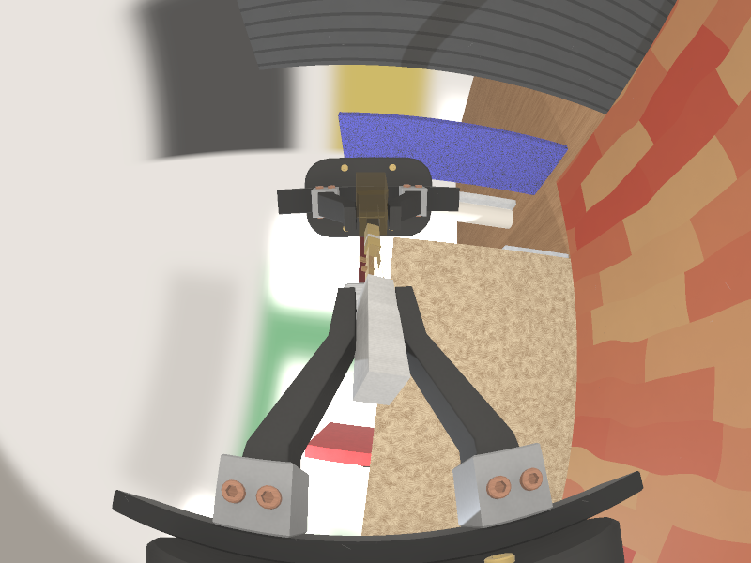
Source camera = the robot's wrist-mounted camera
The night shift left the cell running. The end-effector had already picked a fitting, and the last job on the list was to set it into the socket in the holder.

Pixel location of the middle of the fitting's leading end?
(371, 229)
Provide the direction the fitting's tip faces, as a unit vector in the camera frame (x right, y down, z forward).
[-0.03, -0.61, 0.79]
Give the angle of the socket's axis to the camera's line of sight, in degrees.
36
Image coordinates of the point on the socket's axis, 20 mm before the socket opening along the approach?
(374, 252)
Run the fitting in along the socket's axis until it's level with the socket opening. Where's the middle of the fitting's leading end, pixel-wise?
(371, 225)
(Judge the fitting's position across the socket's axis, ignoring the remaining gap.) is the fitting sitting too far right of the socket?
no
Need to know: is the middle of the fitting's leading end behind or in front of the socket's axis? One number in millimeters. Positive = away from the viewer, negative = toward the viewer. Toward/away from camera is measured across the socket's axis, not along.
+0.8
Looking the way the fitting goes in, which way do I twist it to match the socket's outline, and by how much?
Counterclockwise, 17°
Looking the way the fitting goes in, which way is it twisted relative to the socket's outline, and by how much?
Clockwise, 17°
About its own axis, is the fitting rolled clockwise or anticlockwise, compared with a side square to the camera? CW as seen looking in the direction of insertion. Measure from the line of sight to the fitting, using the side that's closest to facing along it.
Clockwise
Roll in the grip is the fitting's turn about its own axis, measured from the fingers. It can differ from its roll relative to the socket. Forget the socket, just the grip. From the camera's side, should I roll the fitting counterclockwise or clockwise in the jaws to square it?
counterclockwise
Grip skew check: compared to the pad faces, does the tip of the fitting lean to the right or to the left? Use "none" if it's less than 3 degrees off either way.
none
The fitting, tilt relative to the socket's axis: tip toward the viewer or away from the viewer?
Away
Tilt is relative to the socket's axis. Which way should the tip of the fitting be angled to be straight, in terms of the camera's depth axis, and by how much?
Toward the camera, 8°
